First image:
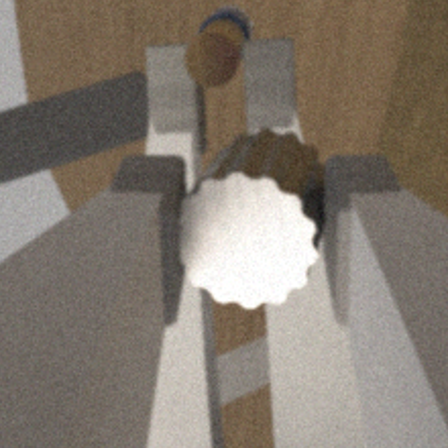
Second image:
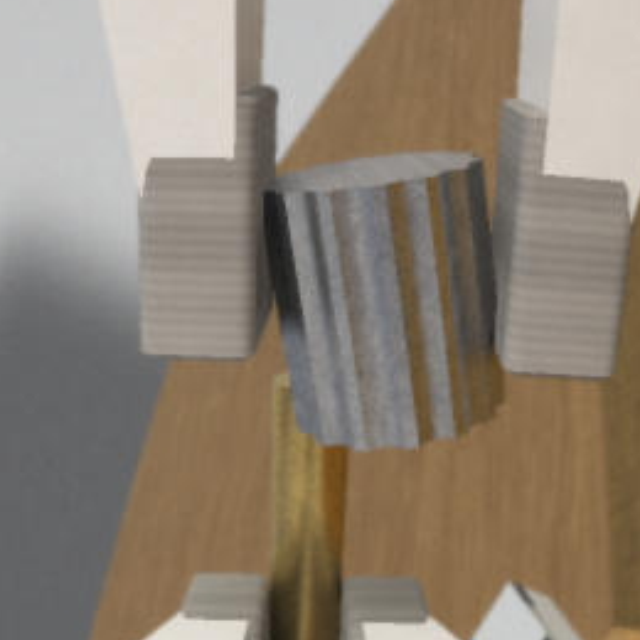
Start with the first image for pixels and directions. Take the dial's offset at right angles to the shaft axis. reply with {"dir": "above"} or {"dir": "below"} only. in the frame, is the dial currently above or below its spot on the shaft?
{"dir": "below"}
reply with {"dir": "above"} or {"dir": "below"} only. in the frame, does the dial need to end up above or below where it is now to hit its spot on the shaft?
{"dir": "above"}
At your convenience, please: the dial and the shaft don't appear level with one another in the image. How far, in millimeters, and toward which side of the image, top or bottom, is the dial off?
Toward the bottom, 18 mm
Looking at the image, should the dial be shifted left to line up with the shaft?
Yes
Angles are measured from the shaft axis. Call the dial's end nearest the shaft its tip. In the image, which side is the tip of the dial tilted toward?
Right
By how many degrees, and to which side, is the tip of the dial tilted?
10.3° to the right
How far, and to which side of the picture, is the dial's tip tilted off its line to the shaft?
10.3° to the right
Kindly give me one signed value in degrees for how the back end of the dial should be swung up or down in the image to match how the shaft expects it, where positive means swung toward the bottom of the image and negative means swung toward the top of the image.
-5.2°
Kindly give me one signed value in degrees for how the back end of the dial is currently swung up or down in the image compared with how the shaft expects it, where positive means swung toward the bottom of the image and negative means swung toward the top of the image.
+5.2°
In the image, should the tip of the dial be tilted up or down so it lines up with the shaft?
down
